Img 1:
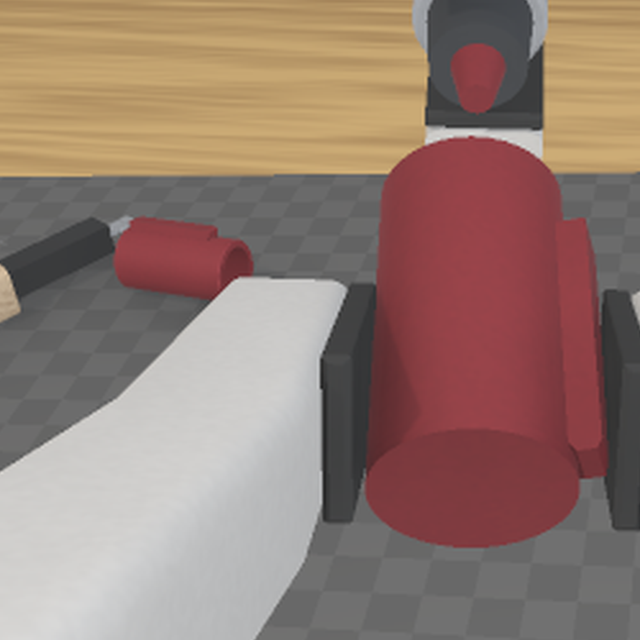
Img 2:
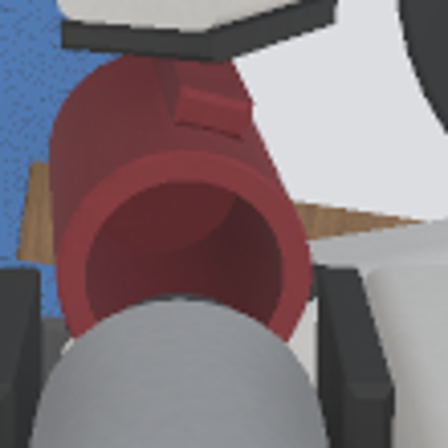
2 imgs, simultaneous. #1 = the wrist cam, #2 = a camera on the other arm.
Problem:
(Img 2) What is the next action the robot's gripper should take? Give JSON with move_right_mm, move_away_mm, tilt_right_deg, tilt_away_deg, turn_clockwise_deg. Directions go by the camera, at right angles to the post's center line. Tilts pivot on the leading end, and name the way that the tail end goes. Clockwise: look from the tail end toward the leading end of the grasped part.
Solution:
{"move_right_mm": -0.3, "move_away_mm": -0.1, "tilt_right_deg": 4, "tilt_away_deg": 2, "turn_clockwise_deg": 0}
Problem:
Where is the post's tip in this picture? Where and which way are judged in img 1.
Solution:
[476, 99]
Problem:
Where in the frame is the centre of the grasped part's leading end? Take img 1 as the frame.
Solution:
[471, 202]
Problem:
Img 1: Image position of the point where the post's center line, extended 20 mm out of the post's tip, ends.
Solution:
[470, 238]
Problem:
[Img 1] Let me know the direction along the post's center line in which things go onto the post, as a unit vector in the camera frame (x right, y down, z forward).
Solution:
[0.02, -0.74, 0.67]
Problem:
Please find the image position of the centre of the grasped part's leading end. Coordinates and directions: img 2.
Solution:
[184, 277]
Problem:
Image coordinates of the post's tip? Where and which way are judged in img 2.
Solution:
[179, 353]
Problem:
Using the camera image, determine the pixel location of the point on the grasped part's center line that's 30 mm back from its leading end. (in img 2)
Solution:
[154, 156]
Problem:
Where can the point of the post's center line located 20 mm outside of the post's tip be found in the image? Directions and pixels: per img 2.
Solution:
[179, 257]
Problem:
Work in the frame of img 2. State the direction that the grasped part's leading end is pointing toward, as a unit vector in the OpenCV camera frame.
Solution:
[0.07, 0.36, -0.93]
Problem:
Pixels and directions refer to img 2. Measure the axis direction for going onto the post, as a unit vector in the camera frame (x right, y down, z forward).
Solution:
[0.00, 0.33, -0.95]
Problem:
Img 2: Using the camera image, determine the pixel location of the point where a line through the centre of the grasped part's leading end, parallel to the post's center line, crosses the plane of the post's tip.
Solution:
[185, 354]
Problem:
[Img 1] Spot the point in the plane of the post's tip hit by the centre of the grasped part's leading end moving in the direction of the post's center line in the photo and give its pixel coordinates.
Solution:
[476, 96]
